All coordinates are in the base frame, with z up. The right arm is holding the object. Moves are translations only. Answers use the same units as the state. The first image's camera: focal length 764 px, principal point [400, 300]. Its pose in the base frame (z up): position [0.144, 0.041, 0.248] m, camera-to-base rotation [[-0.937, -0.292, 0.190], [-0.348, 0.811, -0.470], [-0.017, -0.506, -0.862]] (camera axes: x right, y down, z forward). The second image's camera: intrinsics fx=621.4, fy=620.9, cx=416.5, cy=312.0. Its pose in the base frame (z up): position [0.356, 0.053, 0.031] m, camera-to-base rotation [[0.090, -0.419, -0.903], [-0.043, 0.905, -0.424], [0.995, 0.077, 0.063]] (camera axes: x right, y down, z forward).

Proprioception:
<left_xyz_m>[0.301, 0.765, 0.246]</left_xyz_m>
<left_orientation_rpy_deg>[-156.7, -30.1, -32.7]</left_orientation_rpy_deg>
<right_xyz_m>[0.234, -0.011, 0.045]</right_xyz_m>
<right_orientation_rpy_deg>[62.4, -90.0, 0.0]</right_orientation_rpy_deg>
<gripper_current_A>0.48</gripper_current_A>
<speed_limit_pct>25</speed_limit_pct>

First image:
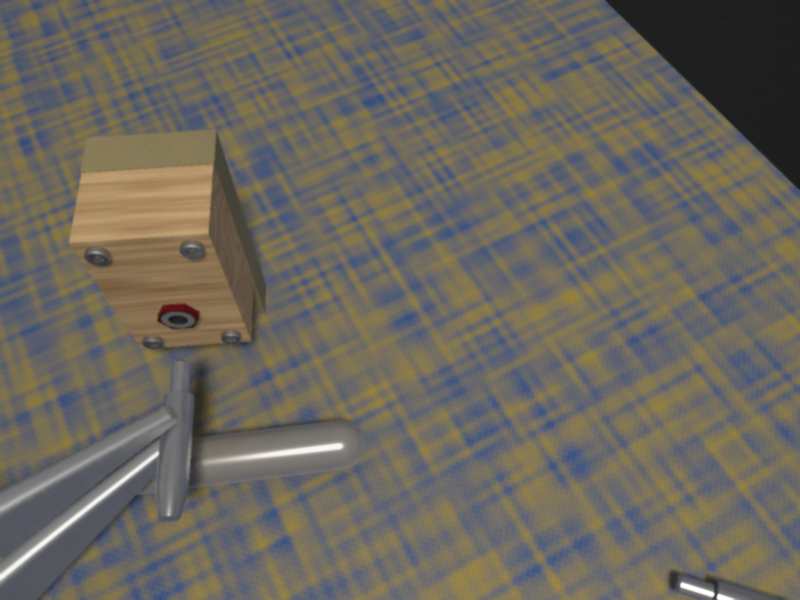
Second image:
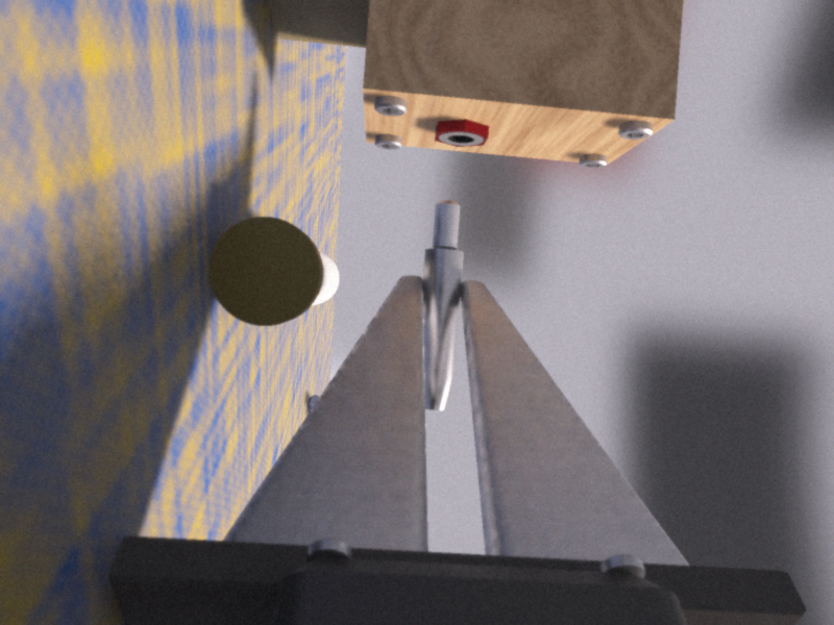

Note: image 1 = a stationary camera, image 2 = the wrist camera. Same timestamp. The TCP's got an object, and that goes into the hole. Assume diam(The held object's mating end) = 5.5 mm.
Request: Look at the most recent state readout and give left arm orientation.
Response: [-156.7, -30.1, -32.7]
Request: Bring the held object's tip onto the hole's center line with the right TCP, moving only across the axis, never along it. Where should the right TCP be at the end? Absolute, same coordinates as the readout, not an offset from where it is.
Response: [0.236, -0.010, 0.047]
